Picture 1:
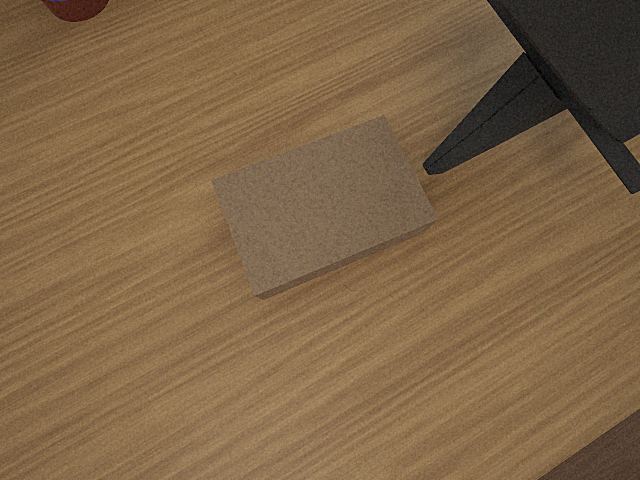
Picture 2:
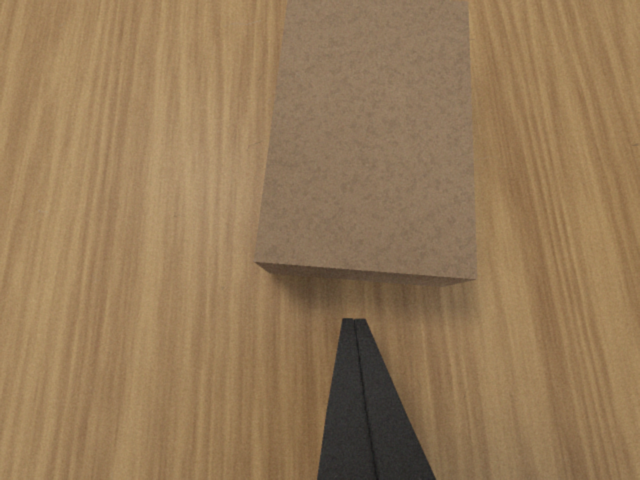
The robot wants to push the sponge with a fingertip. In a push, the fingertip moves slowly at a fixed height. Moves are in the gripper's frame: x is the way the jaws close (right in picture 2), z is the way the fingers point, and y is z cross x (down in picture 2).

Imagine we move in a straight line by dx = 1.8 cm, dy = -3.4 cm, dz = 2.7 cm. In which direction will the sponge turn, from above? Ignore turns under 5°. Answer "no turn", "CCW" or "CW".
CCW

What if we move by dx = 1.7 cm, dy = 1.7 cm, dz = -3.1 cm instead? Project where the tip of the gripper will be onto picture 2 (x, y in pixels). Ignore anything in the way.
(424, 471)

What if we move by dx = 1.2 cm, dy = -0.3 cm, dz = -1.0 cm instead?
(394, 352)
